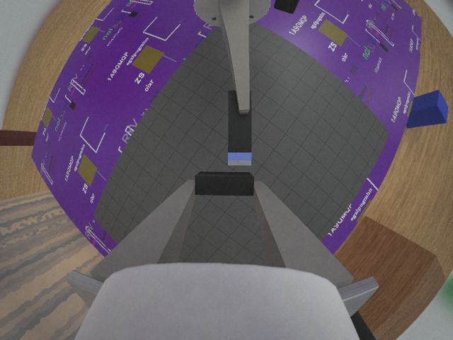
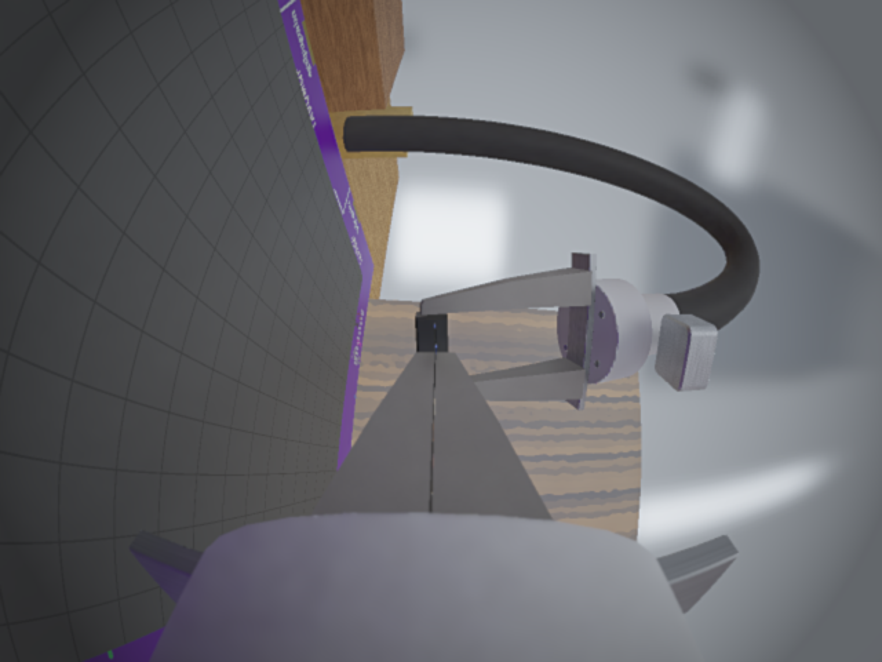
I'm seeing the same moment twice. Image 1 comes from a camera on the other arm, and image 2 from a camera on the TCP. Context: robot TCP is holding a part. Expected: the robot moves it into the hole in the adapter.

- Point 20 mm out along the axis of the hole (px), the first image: (232,147)
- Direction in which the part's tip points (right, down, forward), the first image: [0.00, 0.99, 0.12]
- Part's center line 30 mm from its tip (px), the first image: (239,126)
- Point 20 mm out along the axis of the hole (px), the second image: (434,357)
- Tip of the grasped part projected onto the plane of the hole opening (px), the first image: (239,173)
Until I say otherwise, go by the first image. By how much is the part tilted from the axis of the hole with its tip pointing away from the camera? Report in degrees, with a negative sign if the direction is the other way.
0.8
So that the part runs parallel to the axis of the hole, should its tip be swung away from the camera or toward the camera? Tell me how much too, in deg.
Toward, 0.8°
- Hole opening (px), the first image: (231,173)
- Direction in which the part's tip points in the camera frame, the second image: [-0.02, -0.27, 0.96]
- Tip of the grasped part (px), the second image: (435,338)
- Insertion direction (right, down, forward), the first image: [-0.01, 0.99, 0.11]
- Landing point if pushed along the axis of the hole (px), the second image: (435,335)
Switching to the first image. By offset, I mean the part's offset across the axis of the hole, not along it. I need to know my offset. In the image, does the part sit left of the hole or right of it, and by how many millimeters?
Right of it, 6.0 mm
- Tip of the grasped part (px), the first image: (239,165)
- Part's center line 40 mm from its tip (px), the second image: (435,365)
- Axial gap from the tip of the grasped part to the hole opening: 6.4 mm
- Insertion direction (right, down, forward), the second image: [0.00, -0.26, 0.97]
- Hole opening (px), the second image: (435,345)
